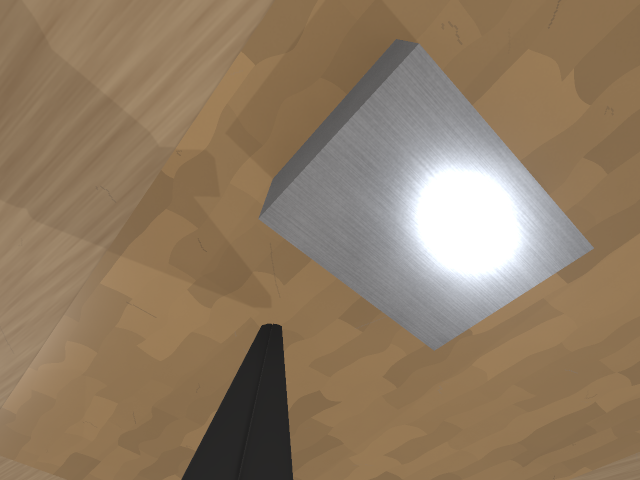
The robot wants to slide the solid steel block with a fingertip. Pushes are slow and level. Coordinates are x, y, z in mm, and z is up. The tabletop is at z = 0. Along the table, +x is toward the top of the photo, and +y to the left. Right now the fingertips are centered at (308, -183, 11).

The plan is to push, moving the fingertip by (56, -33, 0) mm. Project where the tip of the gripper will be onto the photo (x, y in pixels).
(354, 214)

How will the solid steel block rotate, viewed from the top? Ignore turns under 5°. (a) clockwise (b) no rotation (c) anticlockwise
a

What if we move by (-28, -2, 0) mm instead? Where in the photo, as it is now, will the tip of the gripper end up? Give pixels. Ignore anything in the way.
(280, 371)
